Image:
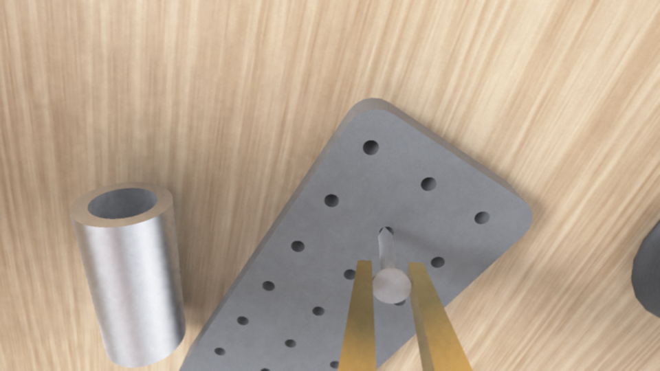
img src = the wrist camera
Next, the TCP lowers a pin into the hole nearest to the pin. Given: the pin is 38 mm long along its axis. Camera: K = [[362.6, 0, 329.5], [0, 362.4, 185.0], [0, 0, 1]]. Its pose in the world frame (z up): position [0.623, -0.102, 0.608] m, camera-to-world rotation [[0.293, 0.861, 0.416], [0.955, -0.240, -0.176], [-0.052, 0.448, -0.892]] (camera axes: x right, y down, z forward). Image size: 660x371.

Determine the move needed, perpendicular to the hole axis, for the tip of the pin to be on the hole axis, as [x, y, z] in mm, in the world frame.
[2.5, 0.3, 0.0]
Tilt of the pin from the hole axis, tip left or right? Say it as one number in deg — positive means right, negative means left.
1
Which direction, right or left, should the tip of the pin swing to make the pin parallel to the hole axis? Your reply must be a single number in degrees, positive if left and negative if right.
1
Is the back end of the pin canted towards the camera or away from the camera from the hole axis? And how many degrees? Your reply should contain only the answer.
7° towards
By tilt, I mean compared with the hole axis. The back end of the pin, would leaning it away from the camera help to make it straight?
Yes
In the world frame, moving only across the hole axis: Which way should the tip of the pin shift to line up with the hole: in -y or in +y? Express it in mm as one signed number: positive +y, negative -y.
0
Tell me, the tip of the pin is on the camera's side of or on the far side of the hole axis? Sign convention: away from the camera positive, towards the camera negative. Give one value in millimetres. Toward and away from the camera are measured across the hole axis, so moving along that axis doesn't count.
-2
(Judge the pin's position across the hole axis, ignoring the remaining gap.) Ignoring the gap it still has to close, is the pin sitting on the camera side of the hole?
Yes
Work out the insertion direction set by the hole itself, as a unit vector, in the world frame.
[0.00, 0.00, -1.00]
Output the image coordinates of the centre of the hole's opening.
(386, 232)
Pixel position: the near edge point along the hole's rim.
(385, 226)
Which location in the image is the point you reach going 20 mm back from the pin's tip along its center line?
(387, 254)
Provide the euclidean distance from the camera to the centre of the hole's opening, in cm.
14.4 cm
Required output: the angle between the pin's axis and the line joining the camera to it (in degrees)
27
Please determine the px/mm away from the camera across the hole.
2.1
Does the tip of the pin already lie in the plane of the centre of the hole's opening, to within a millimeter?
yes
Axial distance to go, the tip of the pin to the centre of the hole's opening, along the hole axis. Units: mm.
0 mm
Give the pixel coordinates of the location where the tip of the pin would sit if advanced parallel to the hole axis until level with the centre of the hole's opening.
(384, 227)
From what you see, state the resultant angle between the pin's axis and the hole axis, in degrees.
7
